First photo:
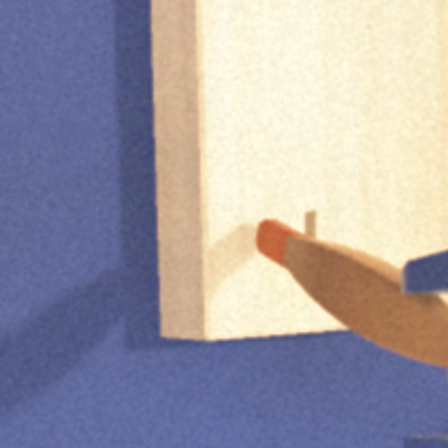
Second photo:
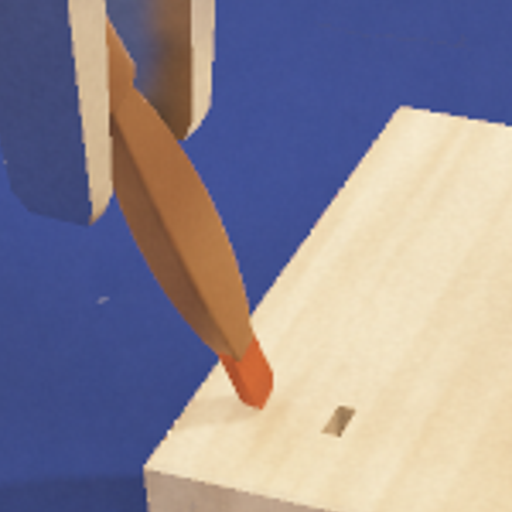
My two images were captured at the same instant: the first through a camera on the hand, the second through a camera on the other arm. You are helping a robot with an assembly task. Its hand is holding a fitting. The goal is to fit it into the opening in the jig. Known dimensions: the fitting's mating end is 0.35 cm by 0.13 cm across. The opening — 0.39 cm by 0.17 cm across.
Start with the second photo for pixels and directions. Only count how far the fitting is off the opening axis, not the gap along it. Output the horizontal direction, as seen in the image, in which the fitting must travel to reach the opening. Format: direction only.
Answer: right
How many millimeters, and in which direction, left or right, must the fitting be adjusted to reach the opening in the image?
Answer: 6.1 mm, right
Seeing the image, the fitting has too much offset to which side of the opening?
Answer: The left
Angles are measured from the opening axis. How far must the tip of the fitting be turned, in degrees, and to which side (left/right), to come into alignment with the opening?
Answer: 15 degrees, left
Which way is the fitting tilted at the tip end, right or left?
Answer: Right
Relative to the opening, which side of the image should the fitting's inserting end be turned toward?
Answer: Left
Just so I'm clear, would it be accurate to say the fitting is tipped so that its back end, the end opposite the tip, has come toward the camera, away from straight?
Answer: Yes
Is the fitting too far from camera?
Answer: Yes
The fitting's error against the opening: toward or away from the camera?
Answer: Away
